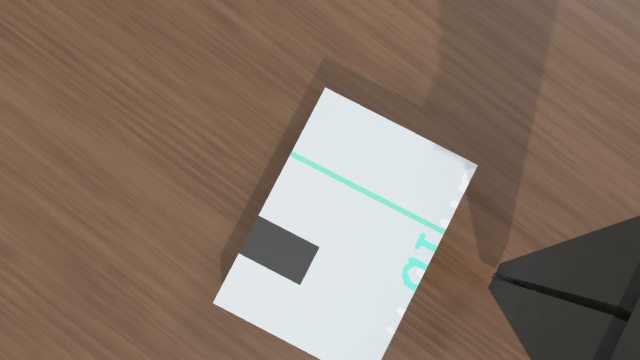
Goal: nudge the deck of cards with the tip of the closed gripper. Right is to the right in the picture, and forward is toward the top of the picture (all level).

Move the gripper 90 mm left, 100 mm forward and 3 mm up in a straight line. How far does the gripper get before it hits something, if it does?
About 25 mm
